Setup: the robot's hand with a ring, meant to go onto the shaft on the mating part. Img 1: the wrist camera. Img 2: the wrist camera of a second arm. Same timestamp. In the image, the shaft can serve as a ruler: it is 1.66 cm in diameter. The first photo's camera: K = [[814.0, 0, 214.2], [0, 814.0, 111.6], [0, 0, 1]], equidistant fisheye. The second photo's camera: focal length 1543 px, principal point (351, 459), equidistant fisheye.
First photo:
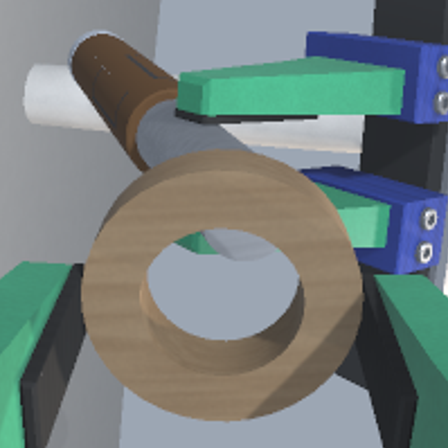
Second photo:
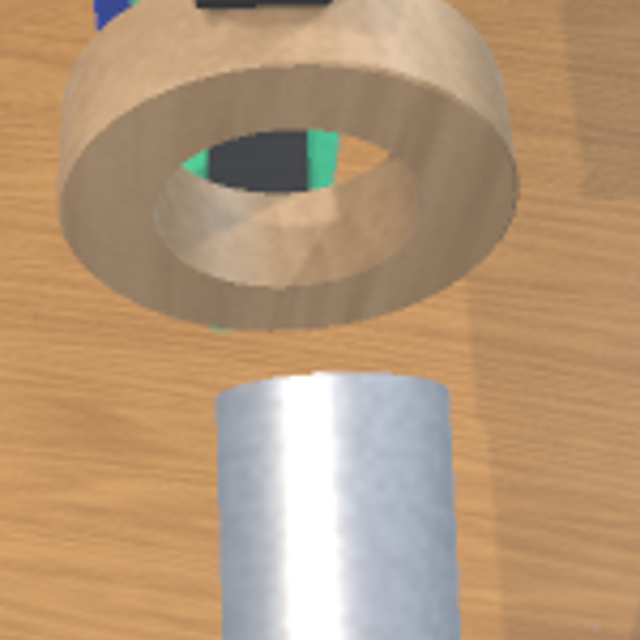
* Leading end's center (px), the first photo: (222, 274)
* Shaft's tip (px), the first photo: (250, 214)
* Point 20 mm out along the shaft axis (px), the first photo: (297, 260)
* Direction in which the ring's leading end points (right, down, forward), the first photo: [0.02, -0.23, 0.97]
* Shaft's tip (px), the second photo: (332, 396)
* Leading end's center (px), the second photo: (289, 213)
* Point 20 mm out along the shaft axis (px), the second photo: (323, 131)
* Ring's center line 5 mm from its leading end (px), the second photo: (286, 164)
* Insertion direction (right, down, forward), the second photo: [0.04, 0.99, -0.14]
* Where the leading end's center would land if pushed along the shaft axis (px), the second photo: (295, 421)
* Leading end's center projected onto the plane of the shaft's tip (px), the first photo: (191, 232)

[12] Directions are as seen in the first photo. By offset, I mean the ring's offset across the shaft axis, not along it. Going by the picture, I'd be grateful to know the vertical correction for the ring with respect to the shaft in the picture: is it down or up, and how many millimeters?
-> Up, 2.1 mm

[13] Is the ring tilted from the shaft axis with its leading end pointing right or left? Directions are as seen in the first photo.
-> Right

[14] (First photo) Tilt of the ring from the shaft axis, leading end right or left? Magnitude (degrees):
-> 18.1 deg right

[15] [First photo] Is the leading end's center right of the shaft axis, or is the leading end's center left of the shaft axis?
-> Left

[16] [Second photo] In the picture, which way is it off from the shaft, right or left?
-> left

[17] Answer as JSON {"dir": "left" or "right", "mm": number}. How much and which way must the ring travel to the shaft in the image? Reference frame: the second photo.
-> {"dir": "right", "mm": 2.8}
